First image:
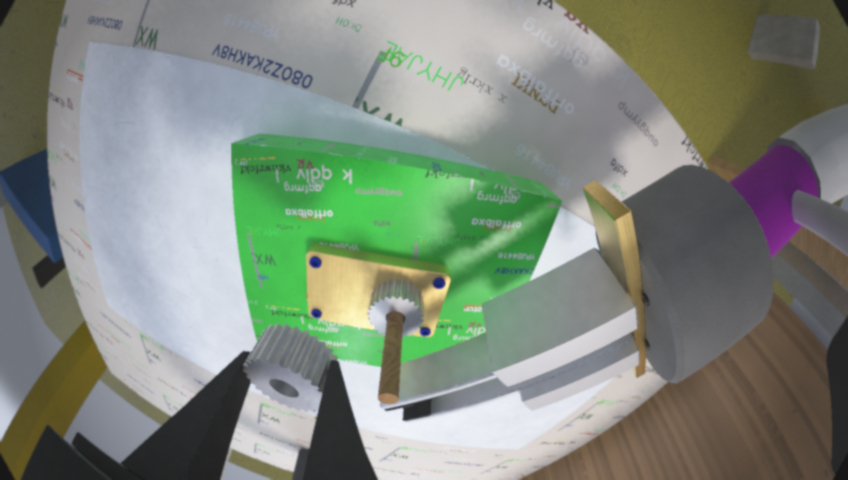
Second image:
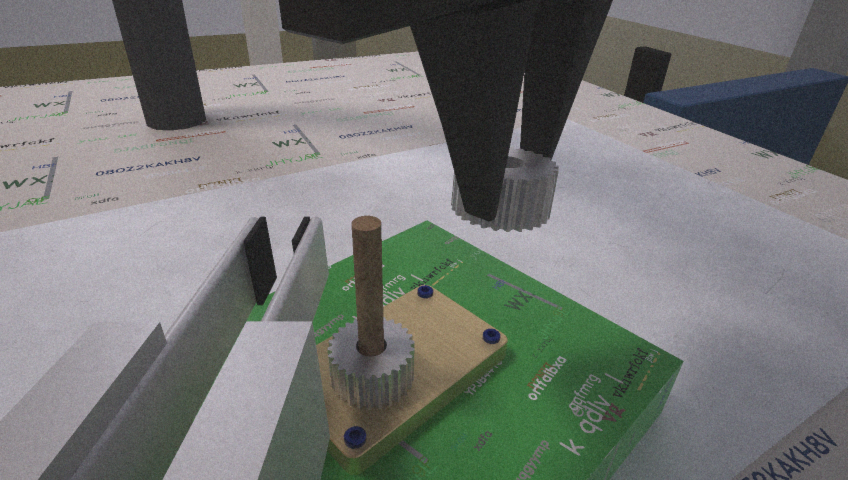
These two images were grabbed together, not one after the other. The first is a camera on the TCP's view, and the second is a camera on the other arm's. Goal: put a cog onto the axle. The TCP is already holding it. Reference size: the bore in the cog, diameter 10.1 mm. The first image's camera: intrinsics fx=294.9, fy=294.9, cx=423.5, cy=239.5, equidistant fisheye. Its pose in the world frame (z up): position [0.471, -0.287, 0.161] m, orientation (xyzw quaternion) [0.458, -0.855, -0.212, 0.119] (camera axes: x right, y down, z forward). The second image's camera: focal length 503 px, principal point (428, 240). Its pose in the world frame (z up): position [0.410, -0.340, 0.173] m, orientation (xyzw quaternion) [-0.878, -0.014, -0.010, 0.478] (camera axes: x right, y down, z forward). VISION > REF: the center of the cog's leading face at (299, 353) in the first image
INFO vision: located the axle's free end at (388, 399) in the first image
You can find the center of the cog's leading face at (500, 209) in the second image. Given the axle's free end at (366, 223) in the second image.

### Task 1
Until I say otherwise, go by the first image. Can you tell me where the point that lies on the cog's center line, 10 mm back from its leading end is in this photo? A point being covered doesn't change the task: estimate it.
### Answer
(288, 377)
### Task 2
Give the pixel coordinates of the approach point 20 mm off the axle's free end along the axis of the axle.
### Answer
(384, 445)
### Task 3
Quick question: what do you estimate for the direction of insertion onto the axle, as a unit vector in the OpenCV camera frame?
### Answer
[-0.01, -0.47, 0.88]
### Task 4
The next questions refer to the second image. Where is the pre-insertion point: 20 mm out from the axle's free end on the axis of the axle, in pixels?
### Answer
(363, 155)
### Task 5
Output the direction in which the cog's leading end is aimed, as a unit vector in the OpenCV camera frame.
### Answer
[-0.06, 0.88, 0.47]
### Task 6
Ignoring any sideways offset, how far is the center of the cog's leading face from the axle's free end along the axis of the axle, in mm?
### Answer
1.3 mm
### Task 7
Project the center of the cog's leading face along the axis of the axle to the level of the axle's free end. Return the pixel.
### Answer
(499, 213)
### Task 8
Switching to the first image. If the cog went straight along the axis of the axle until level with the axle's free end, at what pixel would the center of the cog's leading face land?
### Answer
(300, 350)
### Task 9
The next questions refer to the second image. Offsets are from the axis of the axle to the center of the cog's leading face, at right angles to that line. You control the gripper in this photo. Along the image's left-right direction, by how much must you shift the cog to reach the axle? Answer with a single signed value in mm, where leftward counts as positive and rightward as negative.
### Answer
+37.7 mm
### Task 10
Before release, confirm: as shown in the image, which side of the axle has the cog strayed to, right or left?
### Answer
Right
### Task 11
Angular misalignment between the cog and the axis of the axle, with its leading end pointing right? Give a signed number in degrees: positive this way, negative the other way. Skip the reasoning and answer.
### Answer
-1
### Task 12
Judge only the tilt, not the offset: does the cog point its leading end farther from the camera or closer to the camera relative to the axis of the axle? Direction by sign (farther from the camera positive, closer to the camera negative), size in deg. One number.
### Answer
-5
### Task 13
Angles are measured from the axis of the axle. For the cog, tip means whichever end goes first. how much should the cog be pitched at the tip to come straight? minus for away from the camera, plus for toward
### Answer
-5°
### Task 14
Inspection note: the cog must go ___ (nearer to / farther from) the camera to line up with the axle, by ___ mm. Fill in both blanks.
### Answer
Nearer to, 8.6 mm
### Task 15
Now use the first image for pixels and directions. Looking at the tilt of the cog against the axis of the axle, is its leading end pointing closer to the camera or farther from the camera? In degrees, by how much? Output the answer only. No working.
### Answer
closer, 3°
